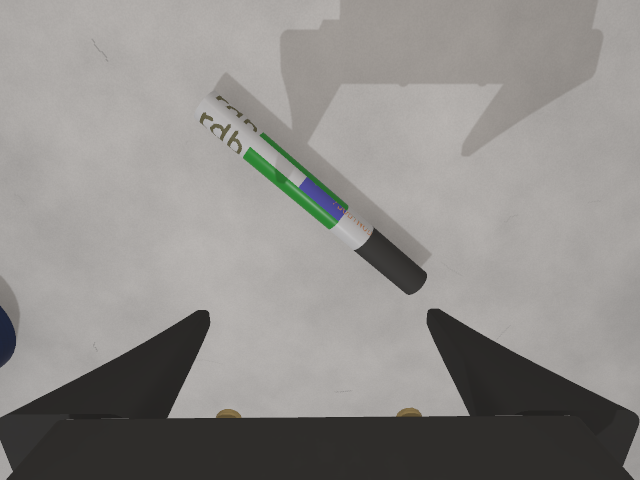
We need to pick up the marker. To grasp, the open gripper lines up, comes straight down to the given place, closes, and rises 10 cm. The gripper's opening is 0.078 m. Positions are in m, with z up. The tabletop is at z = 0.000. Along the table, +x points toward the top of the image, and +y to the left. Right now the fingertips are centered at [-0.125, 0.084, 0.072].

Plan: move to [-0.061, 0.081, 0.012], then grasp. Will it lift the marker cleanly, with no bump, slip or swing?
No.

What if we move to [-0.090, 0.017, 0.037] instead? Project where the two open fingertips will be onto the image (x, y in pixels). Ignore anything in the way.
[384, 200] and [568, 199]

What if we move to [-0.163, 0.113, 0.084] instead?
[127, 428] and [344, 426]
